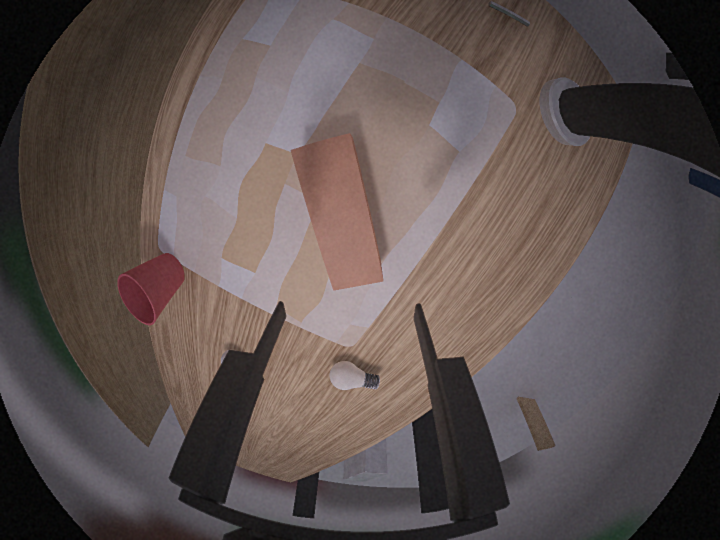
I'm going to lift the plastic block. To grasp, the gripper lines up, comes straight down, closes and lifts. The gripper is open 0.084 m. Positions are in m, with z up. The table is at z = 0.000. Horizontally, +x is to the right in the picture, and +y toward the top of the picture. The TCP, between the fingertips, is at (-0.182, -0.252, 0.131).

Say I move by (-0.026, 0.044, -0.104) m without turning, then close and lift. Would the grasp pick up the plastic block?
Yes

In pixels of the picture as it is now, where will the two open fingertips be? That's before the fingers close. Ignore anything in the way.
(286, 207) and (371, 205)

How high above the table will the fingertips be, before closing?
0.026 m
